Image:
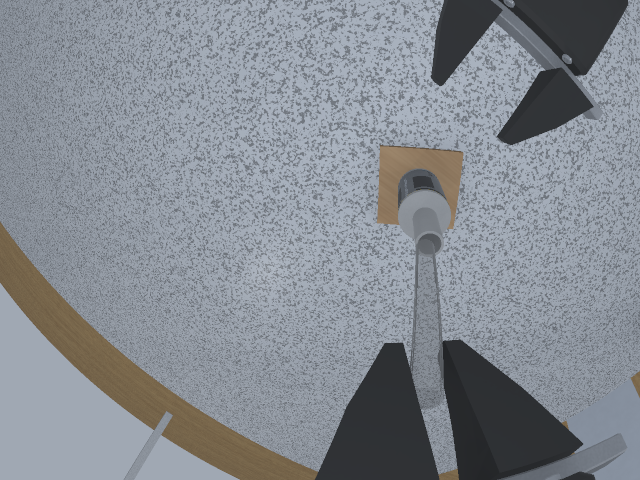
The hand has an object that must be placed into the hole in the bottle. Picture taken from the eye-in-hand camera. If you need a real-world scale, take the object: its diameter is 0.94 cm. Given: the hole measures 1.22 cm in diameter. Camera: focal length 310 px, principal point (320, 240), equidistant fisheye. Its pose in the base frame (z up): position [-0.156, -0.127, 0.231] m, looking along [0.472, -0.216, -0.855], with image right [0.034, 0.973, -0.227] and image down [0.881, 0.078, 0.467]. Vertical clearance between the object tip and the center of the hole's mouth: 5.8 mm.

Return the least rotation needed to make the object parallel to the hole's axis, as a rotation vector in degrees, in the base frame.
[-3, 4, 0]

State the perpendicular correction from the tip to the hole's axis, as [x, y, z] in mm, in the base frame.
[0.9, 2.9, 0.0]

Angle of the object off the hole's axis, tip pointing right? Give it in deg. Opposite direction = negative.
1.8

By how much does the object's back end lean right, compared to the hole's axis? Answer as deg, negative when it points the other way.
-1.8

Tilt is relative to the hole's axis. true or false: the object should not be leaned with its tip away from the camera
true

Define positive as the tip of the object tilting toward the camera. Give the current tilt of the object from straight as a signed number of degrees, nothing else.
-4.8

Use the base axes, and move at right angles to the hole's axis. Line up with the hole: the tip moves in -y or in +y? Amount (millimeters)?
2.9 mm +y

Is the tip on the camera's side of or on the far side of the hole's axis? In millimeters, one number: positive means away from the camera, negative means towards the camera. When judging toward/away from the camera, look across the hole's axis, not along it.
-1.6

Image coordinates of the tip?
(424, 248)

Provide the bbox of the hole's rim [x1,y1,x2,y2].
[417, 233, 441, 254]

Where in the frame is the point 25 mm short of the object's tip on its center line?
(426, 273)

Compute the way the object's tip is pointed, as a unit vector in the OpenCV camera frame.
[0.28, -0.40, 0.87]

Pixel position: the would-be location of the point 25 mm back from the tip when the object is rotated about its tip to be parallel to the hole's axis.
(428, 277)
